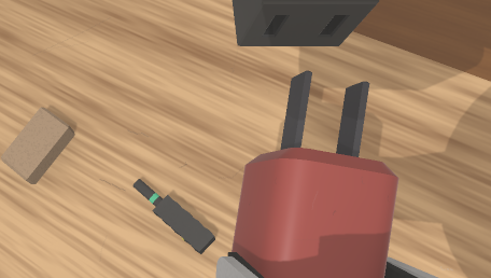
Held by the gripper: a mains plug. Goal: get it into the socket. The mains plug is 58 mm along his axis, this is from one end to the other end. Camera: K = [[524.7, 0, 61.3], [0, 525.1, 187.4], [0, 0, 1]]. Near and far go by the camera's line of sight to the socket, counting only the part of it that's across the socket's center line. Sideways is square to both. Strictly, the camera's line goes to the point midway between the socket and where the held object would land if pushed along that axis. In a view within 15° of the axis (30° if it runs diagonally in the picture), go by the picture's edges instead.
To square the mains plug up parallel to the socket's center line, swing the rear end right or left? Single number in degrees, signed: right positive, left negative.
16
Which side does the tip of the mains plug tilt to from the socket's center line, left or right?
right
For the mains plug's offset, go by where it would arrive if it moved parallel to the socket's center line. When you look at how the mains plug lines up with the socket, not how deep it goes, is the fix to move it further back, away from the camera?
No
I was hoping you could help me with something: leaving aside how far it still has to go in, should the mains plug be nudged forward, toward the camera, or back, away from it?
forward
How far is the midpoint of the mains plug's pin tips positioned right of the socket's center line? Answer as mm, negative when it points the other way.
3
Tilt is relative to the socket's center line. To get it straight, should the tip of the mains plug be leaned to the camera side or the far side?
Lean it 9° to the far side.
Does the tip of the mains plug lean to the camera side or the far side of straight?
It leans to the camera side, by 9°.
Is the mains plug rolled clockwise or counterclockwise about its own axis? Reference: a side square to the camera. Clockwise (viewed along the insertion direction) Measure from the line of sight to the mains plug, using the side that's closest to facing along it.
clockwise
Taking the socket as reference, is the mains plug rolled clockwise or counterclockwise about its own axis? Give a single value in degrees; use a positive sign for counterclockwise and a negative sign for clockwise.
-4
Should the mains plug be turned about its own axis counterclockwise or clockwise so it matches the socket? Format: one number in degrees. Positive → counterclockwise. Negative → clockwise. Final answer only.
4
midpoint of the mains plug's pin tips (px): [329, 79]
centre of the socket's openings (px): [303, 26]
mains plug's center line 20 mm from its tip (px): [316, 168]
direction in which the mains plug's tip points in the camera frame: [0.17, -0.99, 0.04]
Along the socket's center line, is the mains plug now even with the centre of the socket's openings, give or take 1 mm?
no
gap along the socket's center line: 11 mm
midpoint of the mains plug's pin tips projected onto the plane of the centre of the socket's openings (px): [322, 36]
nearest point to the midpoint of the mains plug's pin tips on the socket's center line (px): [311, 70]
